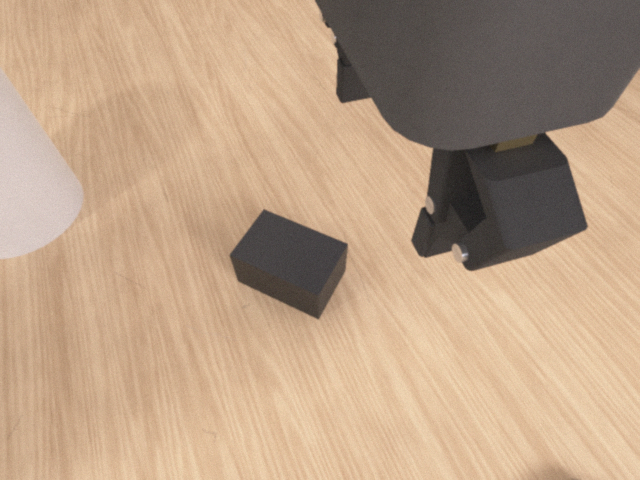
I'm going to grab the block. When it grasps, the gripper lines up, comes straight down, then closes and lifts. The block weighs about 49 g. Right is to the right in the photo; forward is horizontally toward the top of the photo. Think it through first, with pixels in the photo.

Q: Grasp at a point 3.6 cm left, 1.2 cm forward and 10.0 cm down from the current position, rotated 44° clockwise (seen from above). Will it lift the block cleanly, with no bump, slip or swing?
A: Open fingertips: (272, 321) and (329, 228)
Their height above the table: 1.1 cm
Way in: clear.
The fingers overlap it by 1.8 cm from their tips.
Width at the pads: 3.4 cm
Once gripped, the pads press on it head-on.
Weight: about 49 g
Center of mass: (290, 263), 0.7 cm horizontally from the middle of where it's gripped
The pads can hold that.
Answer: Yes.
